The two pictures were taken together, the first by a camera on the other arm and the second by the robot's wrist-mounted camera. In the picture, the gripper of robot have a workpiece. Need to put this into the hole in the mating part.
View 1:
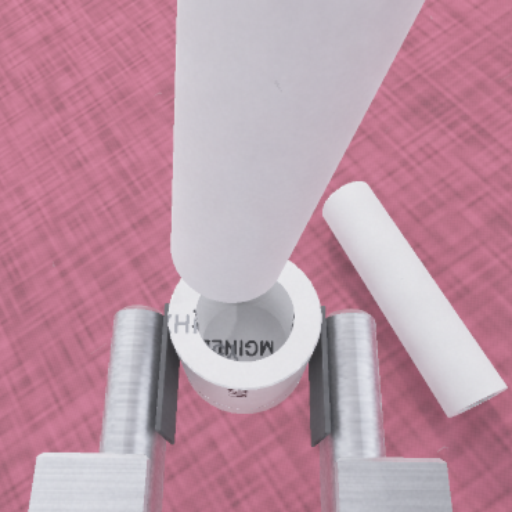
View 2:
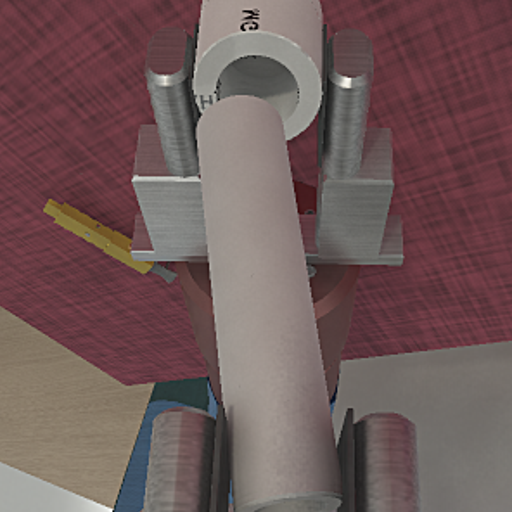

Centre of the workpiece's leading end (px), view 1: [228, 249]
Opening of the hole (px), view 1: [245, 314]
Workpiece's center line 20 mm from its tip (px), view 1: [244, 188]
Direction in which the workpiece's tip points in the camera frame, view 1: [-0.17, 0.30, 0.94]
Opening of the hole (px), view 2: [257, 94]
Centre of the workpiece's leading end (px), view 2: [240, 133]
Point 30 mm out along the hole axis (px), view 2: [252, 178]
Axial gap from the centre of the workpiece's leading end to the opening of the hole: 20.2 mm
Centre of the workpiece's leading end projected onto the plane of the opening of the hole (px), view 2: [244, 76]
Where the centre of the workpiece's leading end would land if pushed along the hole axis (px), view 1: [231, 293]
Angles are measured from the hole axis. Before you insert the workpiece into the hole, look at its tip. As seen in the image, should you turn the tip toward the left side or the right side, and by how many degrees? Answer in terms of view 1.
The right side, 9 degrees
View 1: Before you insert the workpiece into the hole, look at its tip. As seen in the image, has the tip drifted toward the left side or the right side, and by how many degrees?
The left side, 9 degrees
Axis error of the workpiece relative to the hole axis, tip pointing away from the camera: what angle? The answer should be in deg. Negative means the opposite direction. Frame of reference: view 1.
2
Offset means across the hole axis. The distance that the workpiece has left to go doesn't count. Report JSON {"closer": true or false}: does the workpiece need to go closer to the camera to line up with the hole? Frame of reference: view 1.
{"closer": true}
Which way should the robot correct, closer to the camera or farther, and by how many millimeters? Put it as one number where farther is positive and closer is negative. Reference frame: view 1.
-5.5 mm
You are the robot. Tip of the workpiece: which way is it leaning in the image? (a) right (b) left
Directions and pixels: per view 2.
b
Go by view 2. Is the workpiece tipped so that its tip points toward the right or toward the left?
Its tip points toward the left.
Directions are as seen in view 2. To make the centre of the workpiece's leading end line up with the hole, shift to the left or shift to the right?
Right
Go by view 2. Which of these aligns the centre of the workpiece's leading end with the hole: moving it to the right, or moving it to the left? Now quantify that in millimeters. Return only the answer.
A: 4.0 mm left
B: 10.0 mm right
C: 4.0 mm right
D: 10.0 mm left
C
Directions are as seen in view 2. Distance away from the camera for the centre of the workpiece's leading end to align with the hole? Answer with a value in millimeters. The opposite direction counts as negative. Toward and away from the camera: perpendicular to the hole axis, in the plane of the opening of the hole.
4.9
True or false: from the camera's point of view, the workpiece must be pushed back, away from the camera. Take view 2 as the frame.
True
